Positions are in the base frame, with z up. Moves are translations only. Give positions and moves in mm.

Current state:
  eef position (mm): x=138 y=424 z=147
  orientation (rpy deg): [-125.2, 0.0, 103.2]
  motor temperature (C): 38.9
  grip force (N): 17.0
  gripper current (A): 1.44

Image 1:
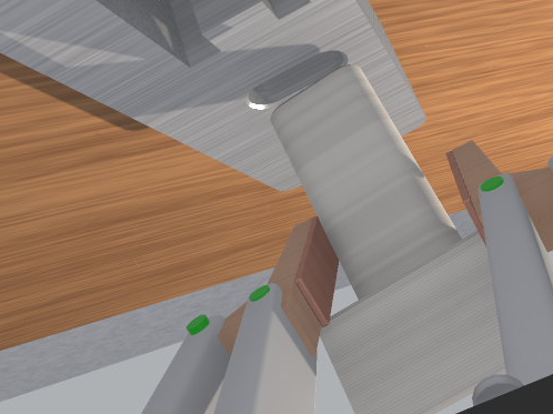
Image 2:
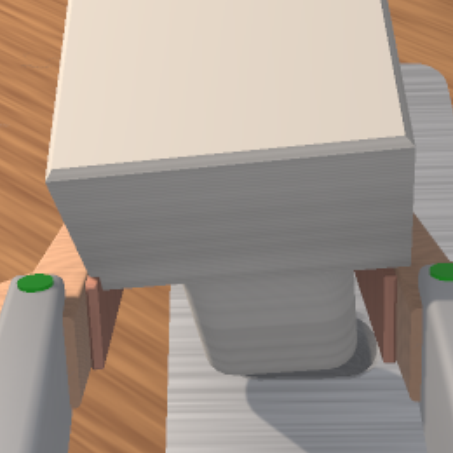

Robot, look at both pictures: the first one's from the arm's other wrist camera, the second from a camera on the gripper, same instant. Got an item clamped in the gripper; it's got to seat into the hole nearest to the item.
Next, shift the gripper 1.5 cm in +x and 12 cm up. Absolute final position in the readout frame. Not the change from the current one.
x=153 y=424 z=267

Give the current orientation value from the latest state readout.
[-125.2, 0.0, 103.2]
